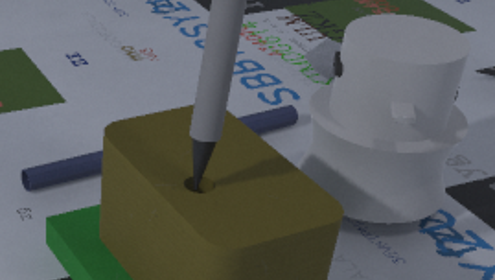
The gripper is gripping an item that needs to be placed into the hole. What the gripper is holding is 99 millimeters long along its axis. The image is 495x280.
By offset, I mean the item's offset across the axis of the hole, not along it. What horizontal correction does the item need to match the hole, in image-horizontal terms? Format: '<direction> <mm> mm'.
right 0.9 mm
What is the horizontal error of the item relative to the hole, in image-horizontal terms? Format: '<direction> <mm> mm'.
left 0.9 mm
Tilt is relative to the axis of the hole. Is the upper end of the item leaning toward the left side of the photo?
No
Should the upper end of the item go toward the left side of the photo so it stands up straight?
Yes
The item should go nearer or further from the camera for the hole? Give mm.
Further, 2.9 mm.
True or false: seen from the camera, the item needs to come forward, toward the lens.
False
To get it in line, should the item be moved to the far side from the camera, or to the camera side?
To the far side from the camera, 2.9 mm.
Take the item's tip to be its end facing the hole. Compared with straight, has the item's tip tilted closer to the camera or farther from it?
Closer to the camera.
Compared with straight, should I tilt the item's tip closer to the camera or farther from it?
Farther from the camera.
